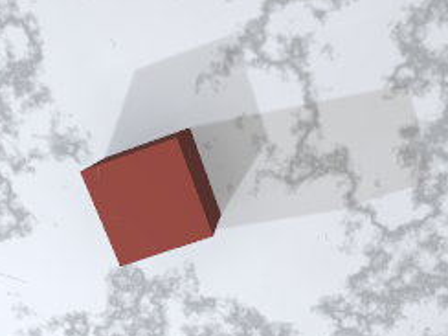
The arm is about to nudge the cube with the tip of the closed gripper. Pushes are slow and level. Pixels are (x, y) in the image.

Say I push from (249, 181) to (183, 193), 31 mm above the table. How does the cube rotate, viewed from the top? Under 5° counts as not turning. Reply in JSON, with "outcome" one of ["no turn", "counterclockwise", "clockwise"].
{"outcome": "no turn"}
